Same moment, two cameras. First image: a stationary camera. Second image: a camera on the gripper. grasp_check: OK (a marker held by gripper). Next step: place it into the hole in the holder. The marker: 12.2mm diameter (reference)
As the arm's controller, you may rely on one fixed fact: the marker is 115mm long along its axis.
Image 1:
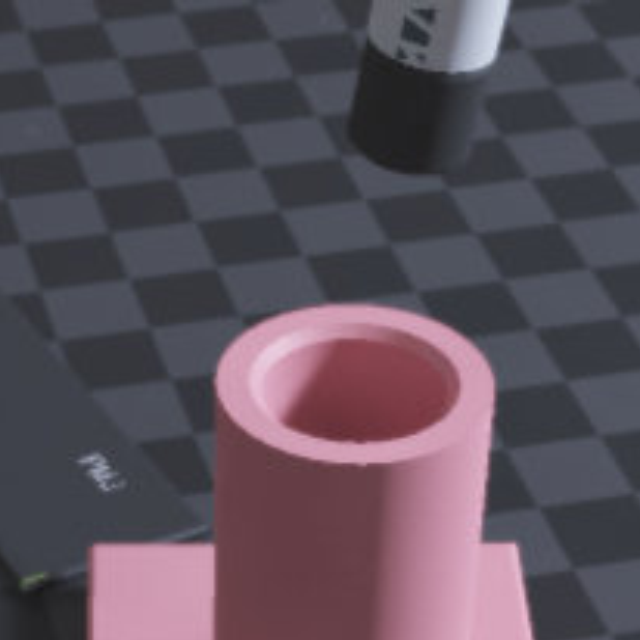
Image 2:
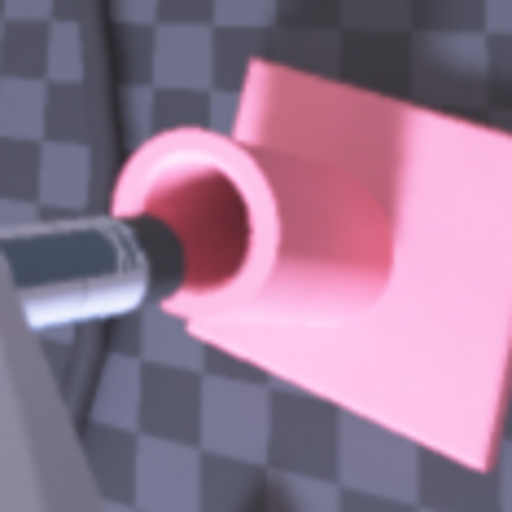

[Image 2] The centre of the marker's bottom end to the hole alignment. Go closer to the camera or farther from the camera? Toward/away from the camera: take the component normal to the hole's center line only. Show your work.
Image 2: leading end at (152, 257), hole at (192, 221)
Image 1: leading end at (406, 148), hole at (354, 381)
Let g be the gap along the axis, d the offset away from image 2's camera, and s the offset downward in image 2
s ≈ 5.8 mm
In image 2 it looks 5.2 mm out along the axis: 0.46 g + 0.89 d - 0.02 s = 5.2
In image 1 it looks 22.5 mm out along the axis: 0.83 g - 0.54 d + 0.18 s = 22.5
Solving: g = 22.3 mm, d = -5.5 mm
Answer: farther
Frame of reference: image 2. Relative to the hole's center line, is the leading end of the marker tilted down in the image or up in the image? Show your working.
Leading end at (152, 257)
30 mm back along its center line: (28, 276)
If it were straight, that would be at (36, 243)
The difference has a component of 34.2 px down in the image
At about 8.33 px/mm, that's 34.2 / 8.33 = 4.1 mm
Its tail end leans asin(4.1 / 30) = 8° that way, so its leading end points up in the image
Answer: up
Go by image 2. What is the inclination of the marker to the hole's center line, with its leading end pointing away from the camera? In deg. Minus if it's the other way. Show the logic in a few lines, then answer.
If it were straight, the marker would be seen about 29° from end-on
It's seen about 32° from end-on
Its tail end leans 32 - 29 = 3° farther from the camera, so its leading end points closer to the camera
Answer: -3
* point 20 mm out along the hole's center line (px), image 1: (364, 207)
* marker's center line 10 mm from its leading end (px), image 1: (428, 54)
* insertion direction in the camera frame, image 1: [0.01, 0.74, 0.67]
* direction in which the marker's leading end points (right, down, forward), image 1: [-0.13, 0.73, 0.67]
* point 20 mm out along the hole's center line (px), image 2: (128, 211)
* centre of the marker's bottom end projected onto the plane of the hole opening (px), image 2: (224, 266)
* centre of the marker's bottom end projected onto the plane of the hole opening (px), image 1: (393, 343)
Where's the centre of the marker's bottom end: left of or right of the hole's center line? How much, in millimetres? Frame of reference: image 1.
right, 3.7 mm
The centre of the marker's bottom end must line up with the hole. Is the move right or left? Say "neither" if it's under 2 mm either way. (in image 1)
left
